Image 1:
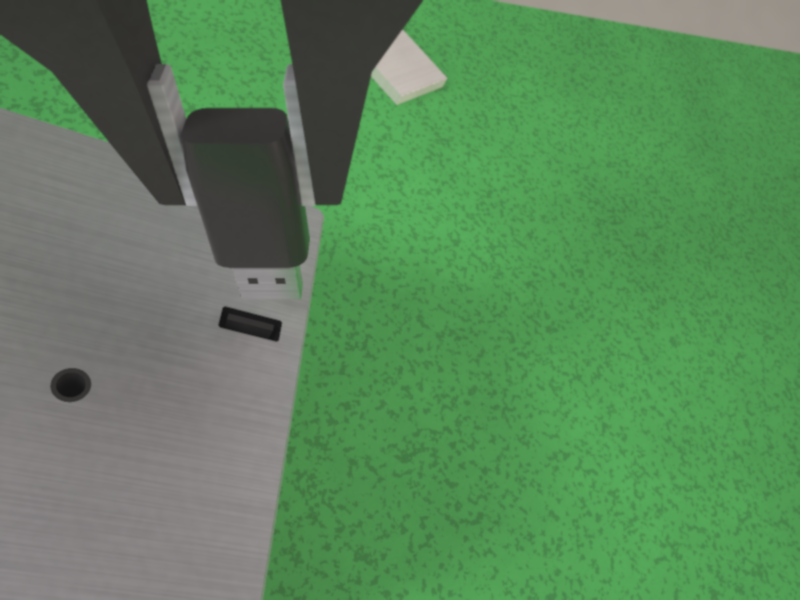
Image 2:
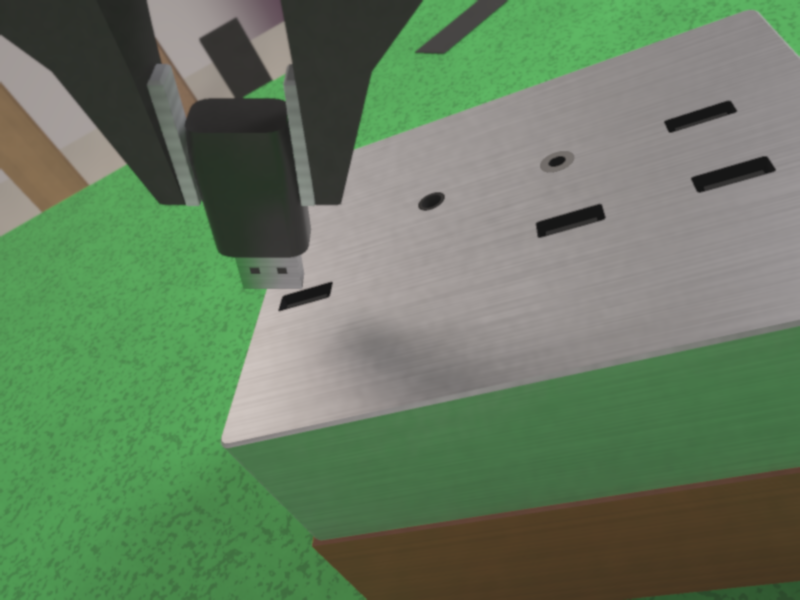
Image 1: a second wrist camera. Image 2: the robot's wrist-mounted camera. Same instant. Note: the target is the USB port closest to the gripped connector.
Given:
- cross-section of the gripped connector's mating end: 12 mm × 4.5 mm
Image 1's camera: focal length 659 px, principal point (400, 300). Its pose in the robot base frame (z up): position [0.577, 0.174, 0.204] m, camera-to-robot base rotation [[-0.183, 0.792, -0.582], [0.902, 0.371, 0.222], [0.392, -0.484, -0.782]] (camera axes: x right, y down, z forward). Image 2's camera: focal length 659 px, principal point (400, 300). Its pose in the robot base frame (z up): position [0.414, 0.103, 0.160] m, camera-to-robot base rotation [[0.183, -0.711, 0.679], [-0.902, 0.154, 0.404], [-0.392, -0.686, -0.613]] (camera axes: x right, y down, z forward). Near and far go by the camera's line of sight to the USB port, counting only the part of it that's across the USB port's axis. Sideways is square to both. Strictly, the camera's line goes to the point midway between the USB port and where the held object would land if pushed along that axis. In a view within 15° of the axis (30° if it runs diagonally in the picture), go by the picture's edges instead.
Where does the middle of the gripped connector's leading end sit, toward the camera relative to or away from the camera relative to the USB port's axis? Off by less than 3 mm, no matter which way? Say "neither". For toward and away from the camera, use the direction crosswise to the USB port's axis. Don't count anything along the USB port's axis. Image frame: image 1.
away
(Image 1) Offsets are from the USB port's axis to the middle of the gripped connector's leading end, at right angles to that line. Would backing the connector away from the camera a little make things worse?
Yes
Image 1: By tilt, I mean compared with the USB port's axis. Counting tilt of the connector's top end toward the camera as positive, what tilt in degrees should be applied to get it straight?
2°
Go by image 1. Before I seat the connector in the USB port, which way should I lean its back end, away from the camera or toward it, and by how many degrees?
Toward the camera, by 2 degrees.
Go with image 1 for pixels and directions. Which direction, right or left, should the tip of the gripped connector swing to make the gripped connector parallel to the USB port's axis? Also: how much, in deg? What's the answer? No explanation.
left, 24°
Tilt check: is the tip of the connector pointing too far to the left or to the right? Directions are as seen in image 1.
right
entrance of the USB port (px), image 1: (250, 324)
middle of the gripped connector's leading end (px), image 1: (272, 291)
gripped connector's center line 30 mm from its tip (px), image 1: (245, 173)
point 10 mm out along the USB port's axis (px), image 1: (261, 300)
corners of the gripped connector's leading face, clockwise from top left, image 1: (244, 283), (303, 283), (301, 300), (241, 300)
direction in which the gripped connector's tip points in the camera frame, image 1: [0.00, 0.64, 0.77]
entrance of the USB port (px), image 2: (305, 296)
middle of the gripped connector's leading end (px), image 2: (274, 281)
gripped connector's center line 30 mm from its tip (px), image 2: (248, 163)
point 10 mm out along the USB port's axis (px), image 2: (282, 262)
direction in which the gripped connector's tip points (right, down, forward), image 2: [0.00, 0.64, 0.77]
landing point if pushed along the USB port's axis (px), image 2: (295, 310)
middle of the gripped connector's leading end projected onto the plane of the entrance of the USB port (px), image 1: (262, 311)
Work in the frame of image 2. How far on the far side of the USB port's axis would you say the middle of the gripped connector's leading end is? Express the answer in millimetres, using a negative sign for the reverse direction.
-2.1
